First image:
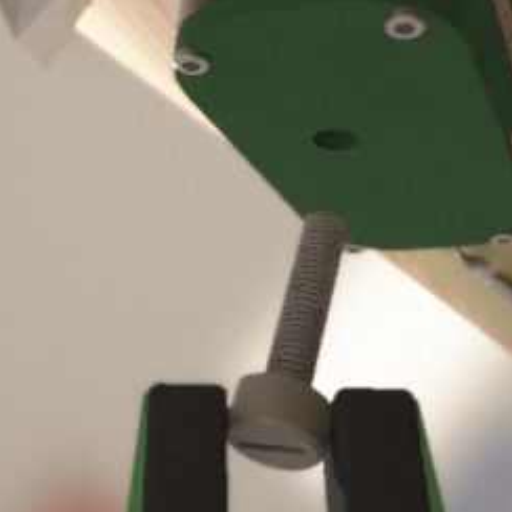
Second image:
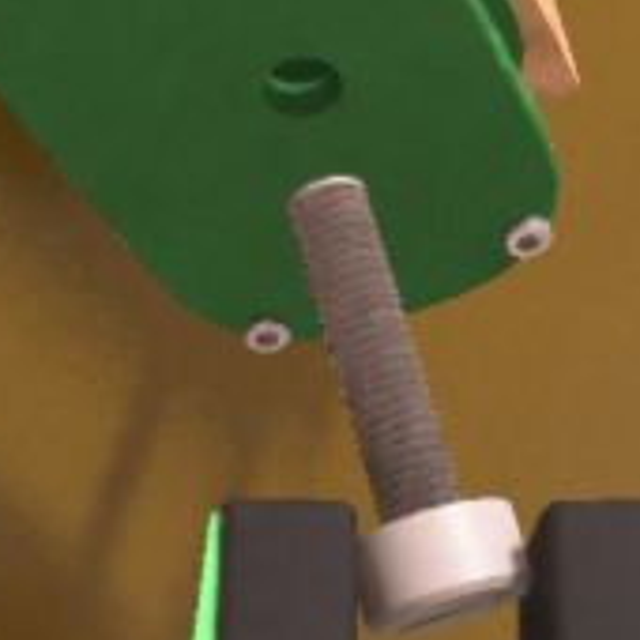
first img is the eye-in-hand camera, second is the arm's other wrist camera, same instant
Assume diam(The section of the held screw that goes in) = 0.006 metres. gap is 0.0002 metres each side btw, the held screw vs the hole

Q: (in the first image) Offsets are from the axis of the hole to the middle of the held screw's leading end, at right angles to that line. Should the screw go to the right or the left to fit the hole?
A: It should go to the right.
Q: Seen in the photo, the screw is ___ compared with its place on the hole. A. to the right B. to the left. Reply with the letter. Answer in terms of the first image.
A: B
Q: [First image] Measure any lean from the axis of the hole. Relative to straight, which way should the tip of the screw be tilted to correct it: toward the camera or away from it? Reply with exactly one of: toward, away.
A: toward
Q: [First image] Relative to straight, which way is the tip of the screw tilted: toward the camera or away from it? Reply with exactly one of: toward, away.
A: away
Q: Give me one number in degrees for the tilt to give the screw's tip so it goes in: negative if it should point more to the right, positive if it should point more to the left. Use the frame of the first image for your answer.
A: +9°
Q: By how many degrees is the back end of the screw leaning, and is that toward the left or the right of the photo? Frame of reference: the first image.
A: 9°, toward the left.
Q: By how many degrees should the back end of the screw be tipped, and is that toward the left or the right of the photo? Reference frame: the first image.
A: 9°, toward the right.
